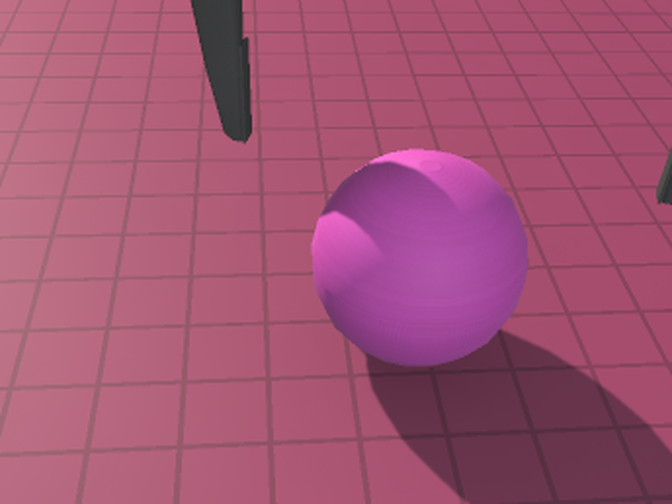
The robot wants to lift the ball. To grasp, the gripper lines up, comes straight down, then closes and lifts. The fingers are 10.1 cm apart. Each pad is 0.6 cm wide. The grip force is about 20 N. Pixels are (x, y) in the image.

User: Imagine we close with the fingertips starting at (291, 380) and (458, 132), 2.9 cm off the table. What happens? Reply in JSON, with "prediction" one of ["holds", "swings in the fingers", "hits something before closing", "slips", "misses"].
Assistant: {"prediction": "holds"}
